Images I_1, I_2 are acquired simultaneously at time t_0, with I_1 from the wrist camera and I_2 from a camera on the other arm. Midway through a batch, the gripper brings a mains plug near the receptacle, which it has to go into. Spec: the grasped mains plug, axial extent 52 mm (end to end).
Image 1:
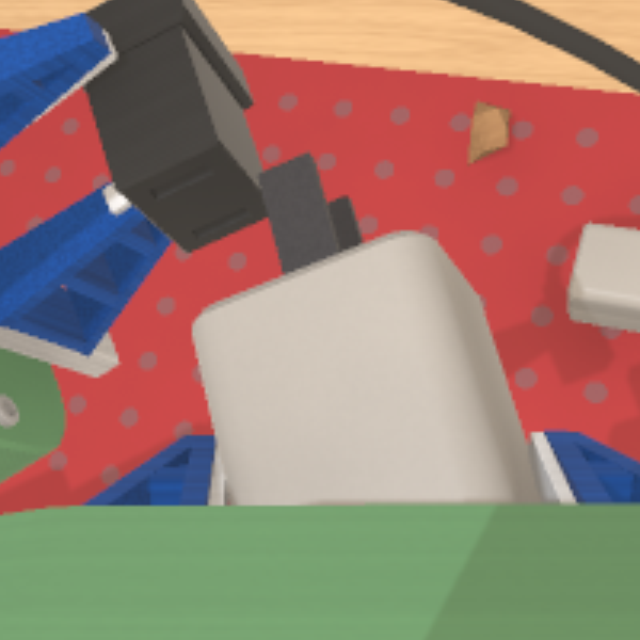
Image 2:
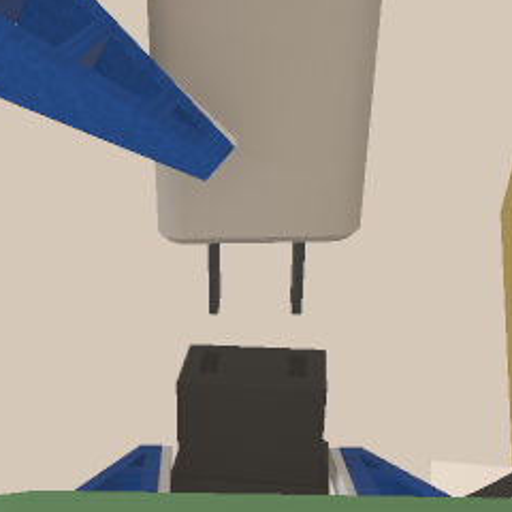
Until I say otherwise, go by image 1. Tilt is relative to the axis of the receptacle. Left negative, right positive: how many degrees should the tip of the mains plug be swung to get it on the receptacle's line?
-3.9°

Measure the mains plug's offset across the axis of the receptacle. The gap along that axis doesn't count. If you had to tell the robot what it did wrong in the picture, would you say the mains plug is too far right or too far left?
I'd say it's too far right.

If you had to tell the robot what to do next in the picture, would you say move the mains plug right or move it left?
I'd say move it left.

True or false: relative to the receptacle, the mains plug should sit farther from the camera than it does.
True

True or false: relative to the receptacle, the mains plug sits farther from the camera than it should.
False

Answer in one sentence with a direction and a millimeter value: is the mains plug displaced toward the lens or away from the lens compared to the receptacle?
It is displaced 3 mm toward the lens.

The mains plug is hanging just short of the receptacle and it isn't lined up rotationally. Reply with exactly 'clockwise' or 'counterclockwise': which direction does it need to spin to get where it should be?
clockwise

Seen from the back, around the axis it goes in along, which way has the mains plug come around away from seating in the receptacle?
Counterclockwise

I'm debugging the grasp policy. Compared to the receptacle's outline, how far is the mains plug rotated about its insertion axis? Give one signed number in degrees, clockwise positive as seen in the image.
-4.0°

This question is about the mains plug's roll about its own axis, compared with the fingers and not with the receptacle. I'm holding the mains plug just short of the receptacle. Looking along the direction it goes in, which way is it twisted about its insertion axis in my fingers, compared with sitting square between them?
Counterclockwise

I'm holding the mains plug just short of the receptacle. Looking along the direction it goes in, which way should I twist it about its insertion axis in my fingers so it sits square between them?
Clockwise
